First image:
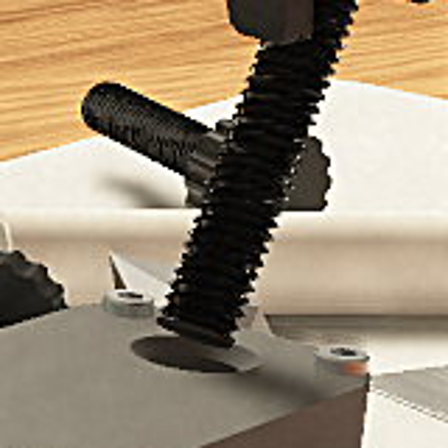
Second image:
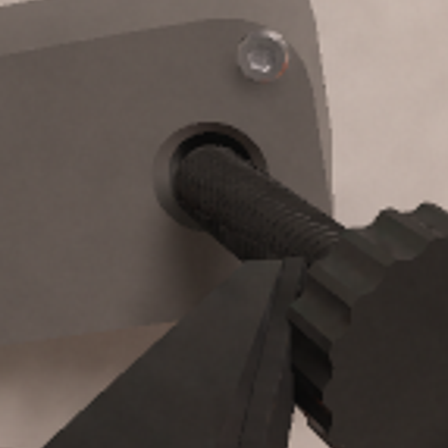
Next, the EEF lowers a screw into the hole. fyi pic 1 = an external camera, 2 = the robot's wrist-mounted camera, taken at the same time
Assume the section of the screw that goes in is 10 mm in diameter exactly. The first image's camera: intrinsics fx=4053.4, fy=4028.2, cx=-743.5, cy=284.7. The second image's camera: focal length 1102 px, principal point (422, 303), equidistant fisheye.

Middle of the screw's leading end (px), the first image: (193, 335)
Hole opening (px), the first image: (194, 353)
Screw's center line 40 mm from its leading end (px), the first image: (307, 28)
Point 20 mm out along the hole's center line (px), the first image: (213, 194)
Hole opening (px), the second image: (209, 178)
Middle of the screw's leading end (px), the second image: (207, 180)
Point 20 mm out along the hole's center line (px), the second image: (193, 241)
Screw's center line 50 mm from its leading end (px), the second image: (403, 331)
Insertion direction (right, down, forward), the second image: [-0.08, -0.46, 0.89]
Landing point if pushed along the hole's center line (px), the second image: (209, 174)
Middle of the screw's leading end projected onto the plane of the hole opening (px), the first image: (191, 352)
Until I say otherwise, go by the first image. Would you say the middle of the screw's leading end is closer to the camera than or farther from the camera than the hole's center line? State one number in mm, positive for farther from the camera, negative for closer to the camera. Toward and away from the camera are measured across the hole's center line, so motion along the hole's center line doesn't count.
0
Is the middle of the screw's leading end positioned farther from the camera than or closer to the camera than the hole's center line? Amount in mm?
0 mm
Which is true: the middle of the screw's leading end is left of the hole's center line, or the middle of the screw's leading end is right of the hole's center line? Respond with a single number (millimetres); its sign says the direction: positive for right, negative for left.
0
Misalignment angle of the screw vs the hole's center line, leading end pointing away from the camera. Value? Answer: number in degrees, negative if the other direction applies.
-22.7
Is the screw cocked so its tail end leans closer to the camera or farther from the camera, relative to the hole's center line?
Farther
